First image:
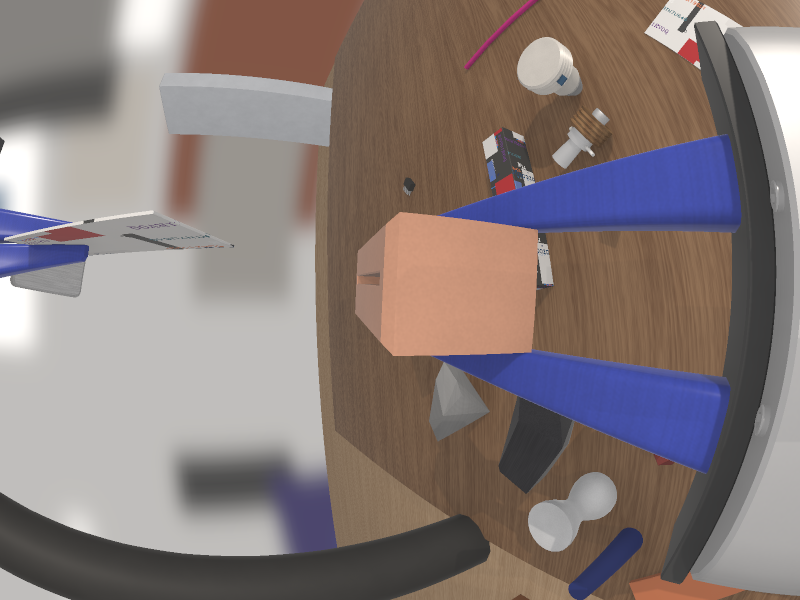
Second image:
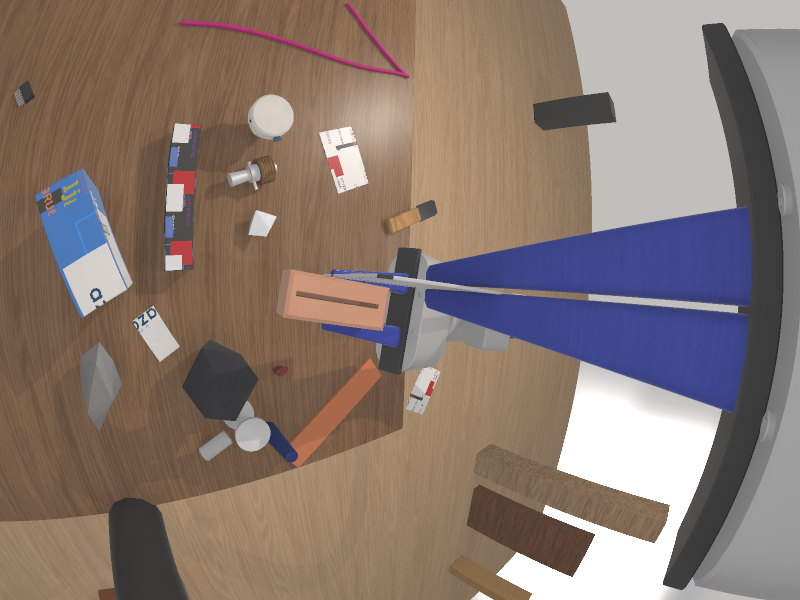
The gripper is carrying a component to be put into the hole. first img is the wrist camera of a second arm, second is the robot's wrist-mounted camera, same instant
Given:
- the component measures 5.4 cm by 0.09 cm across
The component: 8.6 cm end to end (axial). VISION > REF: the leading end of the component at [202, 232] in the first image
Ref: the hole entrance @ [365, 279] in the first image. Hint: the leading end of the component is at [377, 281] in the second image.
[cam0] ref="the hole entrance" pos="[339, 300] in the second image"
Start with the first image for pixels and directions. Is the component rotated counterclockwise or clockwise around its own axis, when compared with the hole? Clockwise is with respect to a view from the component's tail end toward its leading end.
Counterclockwise

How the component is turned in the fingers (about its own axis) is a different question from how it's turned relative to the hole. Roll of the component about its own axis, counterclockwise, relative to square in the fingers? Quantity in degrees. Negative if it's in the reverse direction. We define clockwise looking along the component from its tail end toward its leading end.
-4

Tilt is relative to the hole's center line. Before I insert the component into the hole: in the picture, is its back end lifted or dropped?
Dropped

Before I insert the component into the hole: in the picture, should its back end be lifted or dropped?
Lifted

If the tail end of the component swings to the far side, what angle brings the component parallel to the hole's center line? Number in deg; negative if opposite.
-7

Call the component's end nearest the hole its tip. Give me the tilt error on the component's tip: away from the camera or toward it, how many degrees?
Toward the camera, 7°
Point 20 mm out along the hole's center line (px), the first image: [300, 276]
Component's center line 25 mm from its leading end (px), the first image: [143, 236]
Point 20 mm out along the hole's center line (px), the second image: [349, 302]
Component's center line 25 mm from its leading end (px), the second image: [395, 283]
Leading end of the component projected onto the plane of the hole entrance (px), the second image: [342, 280]
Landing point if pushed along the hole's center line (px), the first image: [367, 237]
